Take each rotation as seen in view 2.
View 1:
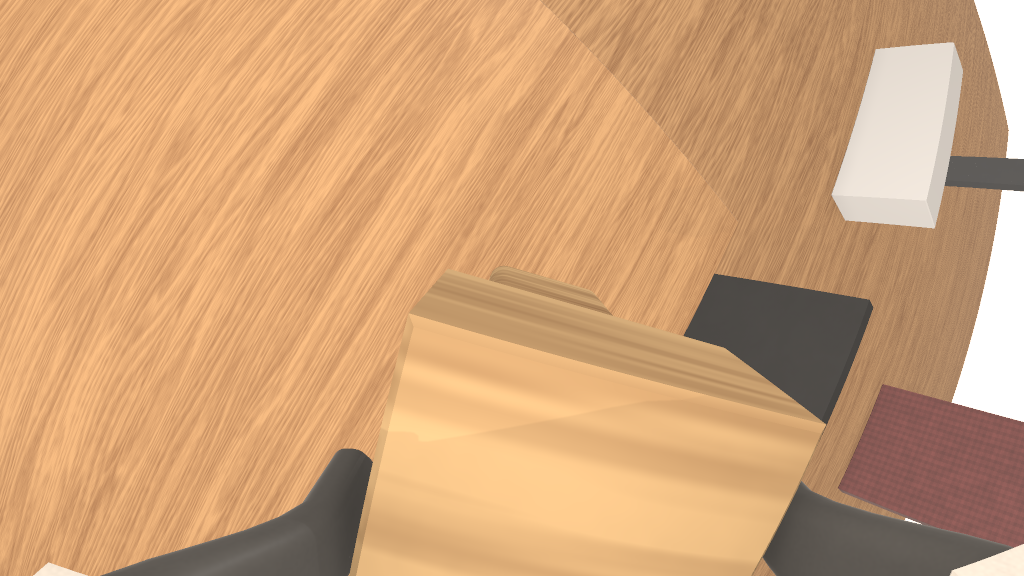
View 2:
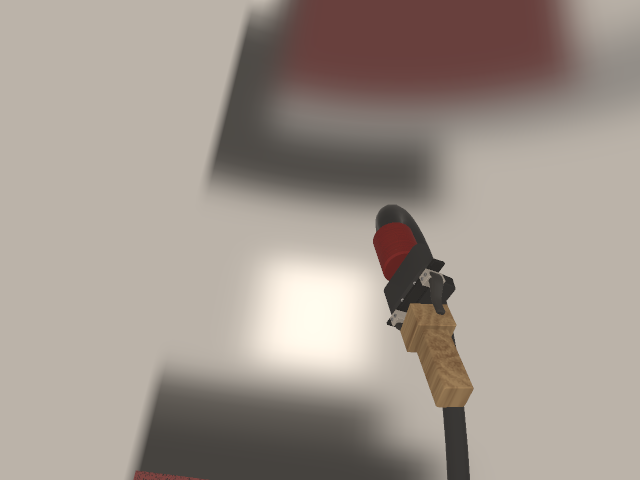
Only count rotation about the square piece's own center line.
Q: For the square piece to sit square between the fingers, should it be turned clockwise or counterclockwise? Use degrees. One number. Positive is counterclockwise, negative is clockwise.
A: -16
